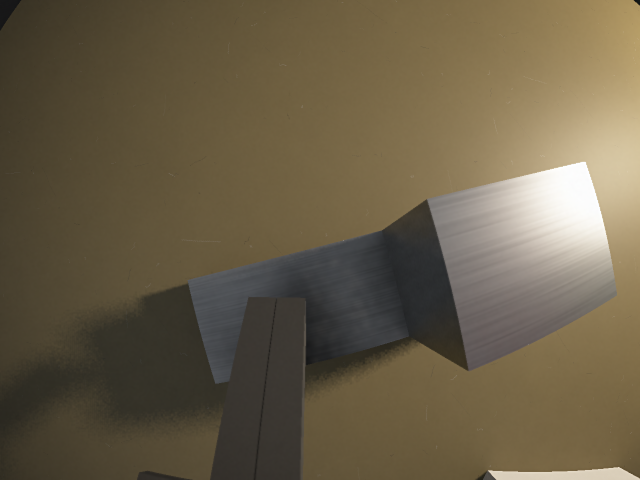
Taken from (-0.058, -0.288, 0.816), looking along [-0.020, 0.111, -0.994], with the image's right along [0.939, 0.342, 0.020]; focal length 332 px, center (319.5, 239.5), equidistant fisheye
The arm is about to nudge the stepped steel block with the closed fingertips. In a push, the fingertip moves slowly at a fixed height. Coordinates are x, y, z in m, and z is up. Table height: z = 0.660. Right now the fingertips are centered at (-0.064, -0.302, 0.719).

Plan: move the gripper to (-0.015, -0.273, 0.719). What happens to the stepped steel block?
It slides along with almost no turn.

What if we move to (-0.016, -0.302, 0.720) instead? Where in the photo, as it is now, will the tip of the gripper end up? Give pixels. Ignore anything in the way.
(428, 363)

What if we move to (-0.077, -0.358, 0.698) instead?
(207, 424)

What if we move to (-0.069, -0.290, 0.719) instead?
(275, 269)

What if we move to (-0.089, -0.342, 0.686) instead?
(198, 371)

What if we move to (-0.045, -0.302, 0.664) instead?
(329, 314)

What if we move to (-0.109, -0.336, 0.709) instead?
(134, 350)

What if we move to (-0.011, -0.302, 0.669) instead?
(399, 338)

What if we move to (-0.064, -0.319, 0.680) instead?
(275, 340)
